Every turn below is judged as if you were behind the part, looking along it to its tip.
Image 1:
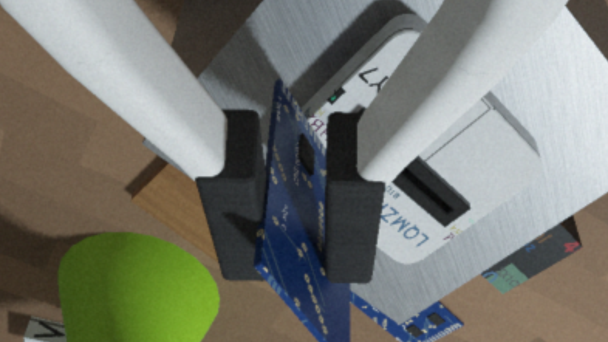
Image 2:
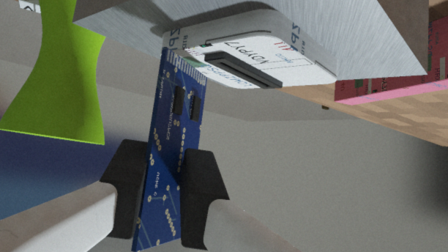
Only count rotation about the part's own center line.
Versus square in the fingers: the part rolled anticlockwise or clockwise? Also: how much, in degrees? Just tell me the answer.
anticlockwise, 30°
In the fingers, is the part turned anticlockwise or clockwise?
anticlockwise
